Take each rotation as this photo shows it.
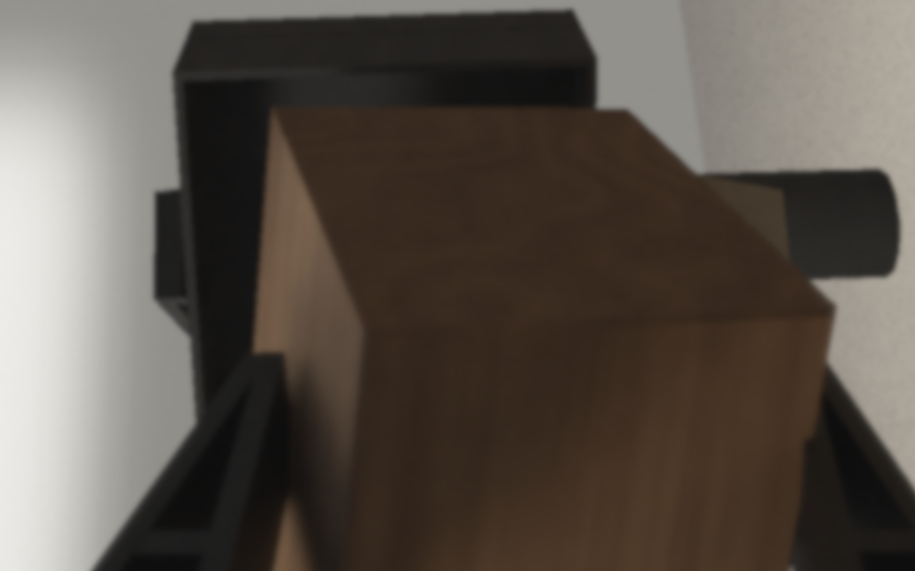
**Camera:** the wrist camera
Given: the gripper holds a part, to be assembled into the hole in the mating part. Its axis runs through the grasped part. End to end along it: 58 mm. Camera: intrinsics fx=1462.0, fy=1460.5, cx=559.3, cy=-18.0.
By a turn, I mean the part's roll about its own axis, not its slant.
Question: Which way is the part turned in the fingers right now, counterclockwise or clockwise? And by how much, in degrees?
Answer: Clockwise, 6.9°
